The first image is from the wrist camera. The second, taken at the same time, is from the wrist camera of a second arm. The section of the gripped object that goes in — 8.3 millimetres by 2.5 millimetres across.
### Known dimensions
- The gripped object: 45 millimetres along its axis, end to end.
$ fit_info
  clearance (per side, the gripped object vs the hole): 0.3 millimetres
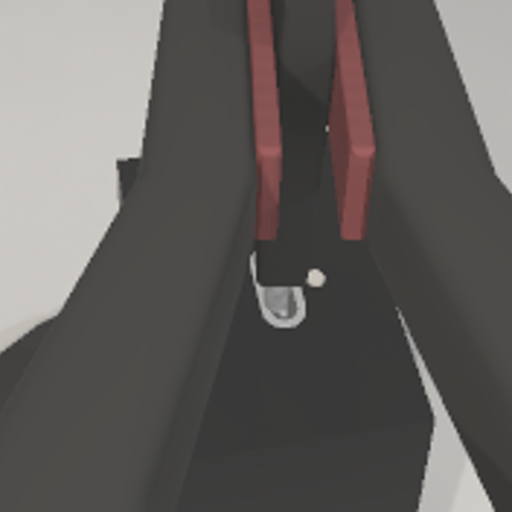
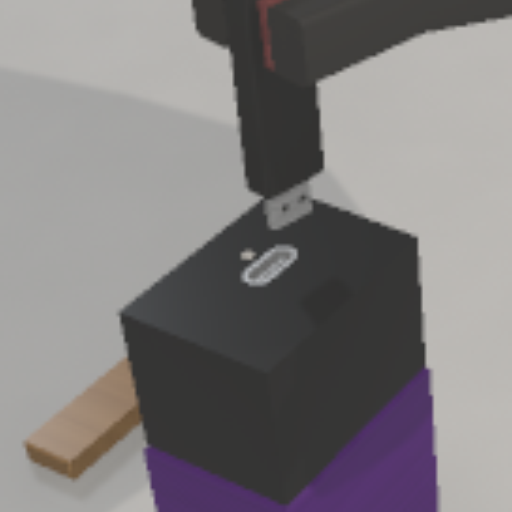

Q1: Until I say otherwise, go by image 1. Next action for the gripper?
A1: Swing the gripped object's back end 2° away from the camera, pivoting on its lower end. Turn it 10° counterclockwise, as seen from its back end. Move the gripped object 4.4 mm away from the camera. Then push it straight in.
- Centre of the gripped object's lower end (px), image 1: (274, 278)
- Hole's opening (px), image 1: (277, 285)
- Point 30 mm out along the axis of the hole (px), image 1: (289, 95)
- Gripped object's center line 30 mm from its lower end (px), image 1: (294, 85)
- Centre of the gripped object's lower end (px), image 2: (290, 218)
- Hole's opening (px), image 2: (270, 265)
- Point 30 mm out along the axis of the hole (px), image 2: (248, 103)
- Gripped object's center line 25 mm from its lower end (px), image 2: (275, 77)
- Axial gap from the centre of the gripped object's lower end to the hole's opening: 7.2 mm
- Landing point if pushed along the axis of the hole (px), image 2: (294, 254)
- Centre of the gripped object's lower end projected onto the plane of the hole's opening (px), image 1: (271, 319)
